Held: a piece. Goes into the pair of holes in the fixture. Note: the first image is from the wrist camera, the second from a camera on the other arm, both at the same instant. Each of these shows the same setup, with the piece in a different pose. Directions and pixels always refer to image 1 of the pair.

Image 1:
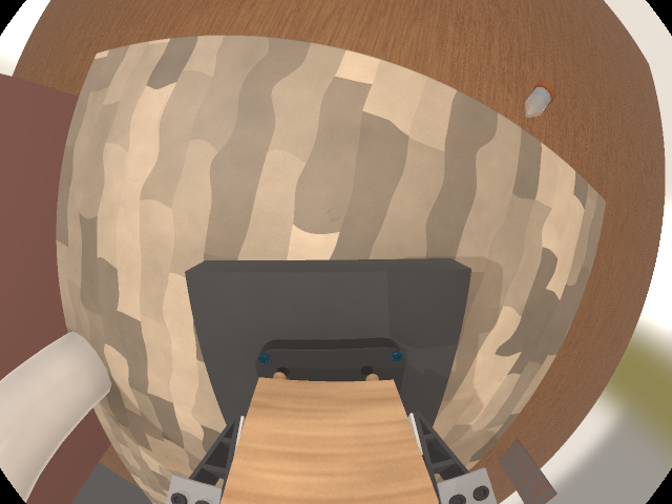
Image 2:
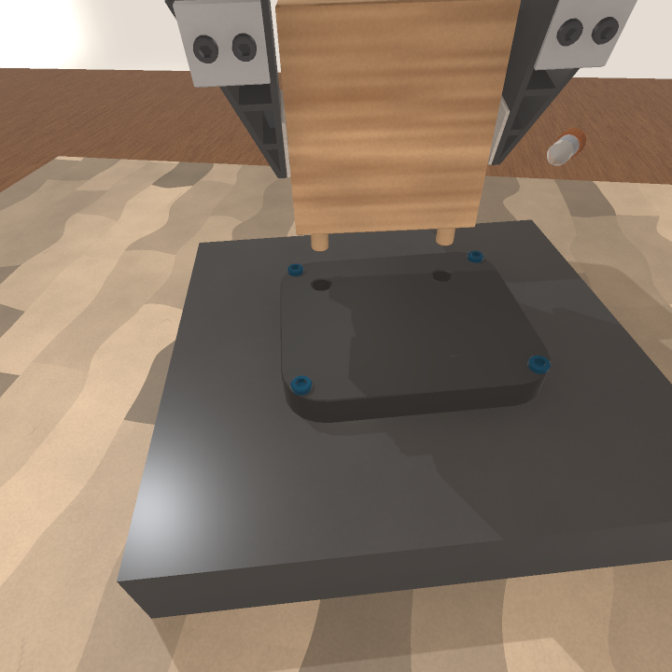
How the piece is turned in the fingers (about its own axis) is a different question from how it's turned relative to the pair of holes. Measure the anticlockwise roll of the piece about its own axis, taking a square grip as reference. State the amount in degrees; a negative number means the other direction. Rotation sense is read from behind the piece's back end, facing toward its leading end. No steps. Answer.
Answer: -3

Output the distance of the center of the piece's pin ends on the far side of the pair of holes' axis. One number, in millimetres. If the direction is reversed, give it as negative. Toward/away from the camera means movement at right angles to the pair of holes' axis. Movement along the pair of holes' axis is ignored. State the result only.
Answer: -5

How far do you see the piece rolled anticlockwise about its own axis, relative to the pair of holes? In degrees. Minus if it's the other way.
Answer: -3

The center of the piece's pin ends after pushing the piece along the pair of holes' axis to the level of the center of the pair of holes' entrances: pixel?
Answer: (325, 364)

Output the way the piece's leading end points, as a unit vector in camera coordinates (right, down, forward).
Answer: [-0.05, -0.20, 0.98]

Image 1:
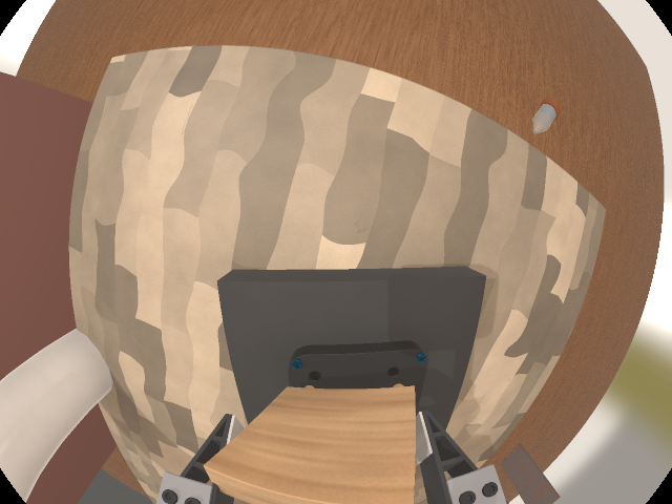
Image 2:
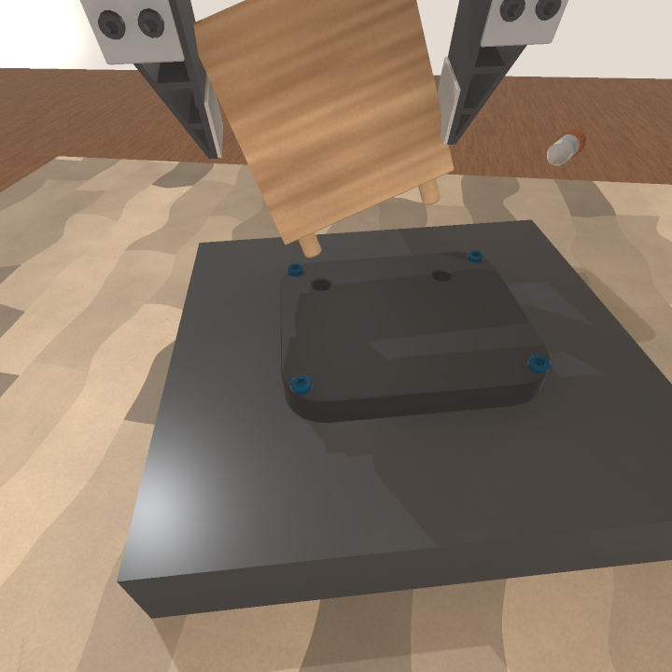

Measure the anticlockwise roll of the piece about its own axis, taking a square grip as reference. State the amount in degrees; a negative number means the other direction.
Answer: +8

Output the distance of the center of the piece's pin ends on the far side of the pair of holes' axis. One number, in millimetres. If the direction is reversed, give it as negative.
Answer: -5

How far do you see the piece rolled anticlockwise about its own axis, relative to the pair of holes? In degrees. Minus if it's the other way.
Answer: +9

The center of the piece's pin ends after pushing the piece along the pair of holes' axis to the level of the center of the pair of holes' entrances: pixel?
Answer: (349, 368)

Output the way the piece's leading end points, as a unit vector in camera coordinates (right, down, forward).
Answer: [0.27, 0.02, 0.96]

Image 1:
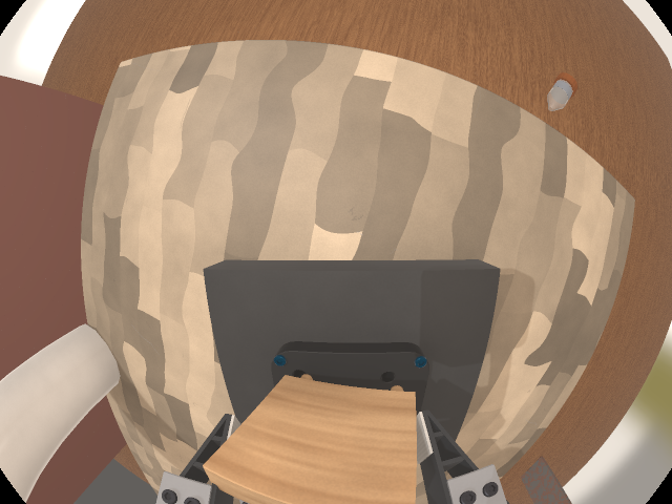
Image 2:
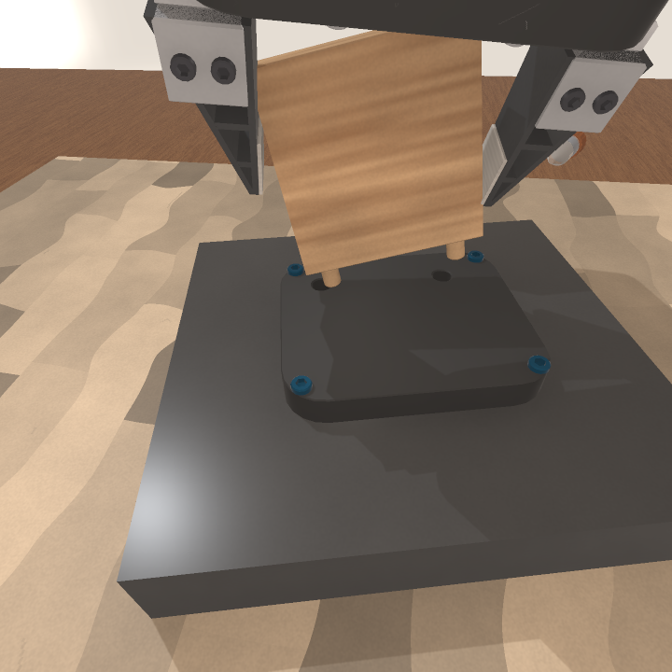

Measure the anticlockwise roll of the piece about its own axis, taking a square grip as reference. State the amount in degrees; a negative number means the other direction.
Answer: -1

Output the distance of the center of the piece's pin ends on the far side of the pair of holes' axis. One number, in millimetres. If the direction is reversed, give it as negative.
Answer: +1

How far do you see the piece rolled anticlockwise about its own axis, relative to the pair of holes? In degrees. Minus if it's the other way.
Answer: -1

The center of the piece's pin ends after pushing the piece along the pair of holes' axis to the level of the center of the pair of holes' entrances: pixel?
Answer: (351, 379)

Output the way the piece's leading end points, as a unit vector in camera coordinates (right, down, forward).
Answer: [0.25, -0.08, 0.97]
